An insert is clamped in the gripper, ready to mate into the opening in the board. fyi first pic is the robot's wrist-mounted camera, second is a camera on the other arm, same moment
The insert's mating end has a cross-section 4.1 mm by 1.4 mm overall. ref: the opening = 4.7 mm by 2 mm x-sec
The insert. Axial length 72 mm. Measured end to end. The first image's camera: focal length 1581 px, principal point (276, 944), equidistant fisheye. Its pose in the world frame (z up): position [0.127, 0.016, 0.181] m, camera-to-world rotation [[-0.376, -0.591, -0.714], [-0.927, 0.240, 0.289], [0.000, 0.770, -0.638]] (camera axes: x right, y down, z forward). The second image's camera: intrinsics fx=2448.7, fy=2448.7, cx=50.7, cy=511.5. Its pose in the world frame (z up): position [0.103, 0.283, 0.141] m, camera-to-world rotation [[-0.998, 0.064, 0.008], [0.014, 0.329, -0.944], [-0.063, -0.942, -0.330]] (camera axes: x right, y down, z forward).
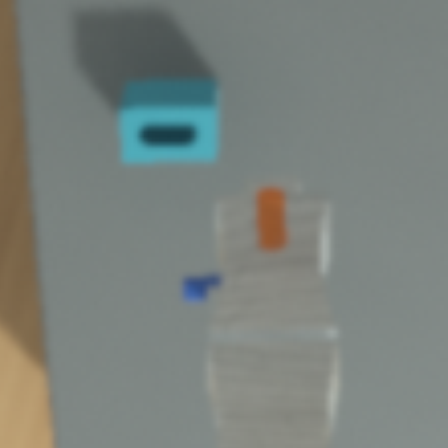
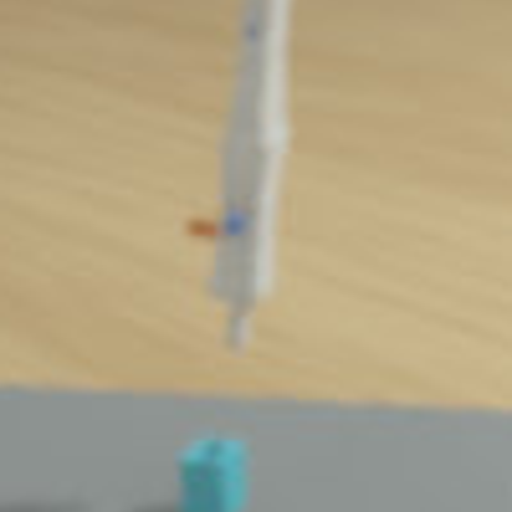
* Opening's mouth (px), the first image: (168, 135)
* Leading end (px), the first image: (272, 183)
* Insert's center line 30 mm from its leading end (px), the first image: (273, 433)
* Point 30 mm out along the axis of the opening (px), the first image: (140, 305)
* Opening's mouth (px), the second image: (212, 450)
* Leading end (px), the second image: (236, 345)
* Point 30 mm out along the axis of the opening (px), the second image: (199, 165)
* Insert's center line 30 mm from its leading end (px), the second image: (260, 63)
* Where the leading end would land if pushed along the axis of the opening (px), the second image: (240, 427)
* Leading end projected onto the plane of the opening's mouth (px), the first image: (272, 140)

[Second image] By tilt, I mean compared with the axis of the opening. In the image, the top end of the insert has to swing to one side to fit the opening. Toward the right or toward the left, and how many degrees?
Toward the left, 7°

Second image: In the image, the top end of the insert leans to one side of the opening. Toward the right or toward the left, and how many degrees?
Toward the right, 7°

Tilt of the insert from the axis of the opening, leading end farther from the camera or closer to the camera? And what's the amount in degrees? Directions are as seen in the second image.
Farther, 2°

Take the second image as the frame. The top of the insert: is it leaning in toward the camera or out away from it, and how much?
In toward the camera, 2 degrees

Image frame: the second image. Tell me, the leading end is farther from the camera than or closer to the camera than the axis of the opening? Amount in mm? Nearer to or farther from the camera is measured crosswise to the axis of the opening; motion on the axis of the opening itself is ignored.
Farther, 7.5 mm

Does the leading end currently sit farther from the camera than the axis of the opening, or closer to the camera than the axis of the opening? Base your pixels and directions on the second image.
Farther

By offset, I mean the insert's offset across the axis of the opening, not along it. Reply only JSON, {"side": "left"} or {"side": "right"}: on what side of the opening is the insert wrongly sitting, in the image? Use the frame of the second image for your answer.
{"side": "right"}

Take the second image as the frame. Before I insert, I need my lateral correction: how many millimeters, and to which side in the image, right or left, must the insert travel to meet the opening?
3.1 mm, left
